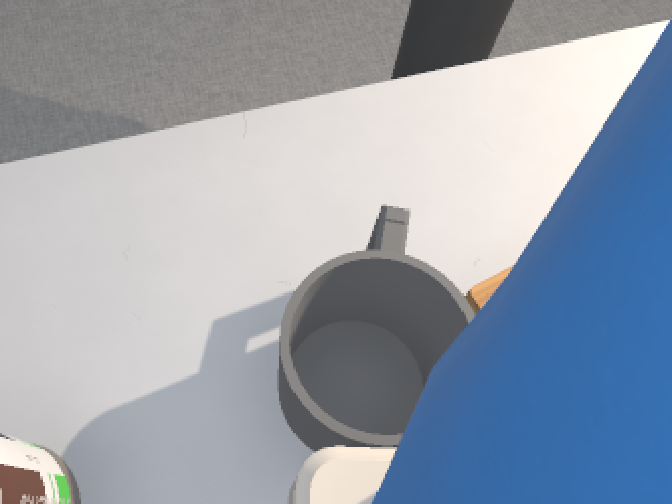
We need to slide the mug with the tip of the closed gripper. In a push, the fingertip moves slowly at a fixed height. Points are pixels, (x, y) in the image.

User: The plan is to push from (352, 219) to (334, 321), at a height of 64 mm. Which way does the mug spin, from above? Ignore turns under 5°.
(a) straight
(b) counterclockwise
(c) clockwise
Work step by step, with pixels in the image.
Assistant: In the image, it goes mostly down.
The center of mass is at (365, 357). Projected to the push's height, it's at (377, 335).
The push's line passes left of the center of mass.
Pushing down, left of the center of mass, turns it counterclockwise.
Answer: b
